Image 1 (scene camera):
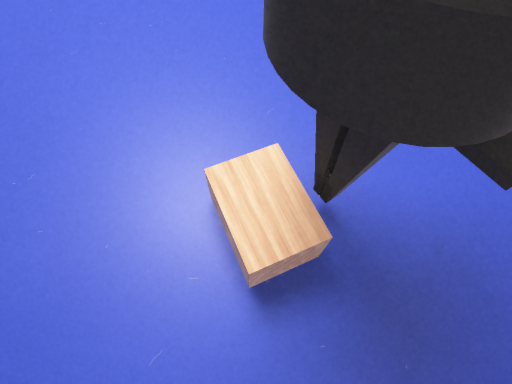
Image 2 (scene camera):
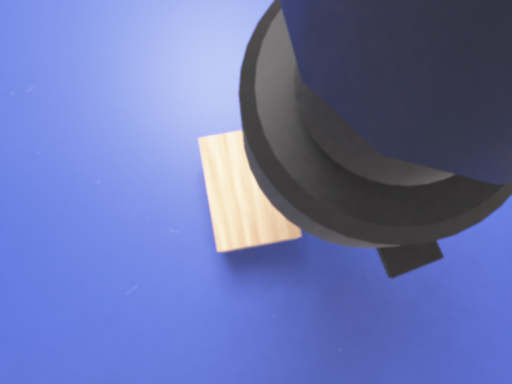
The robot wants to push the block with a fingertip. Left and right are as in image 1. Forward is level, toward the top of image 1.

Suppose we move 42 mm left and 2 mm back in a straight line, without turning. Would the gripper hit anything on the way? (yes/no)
yes
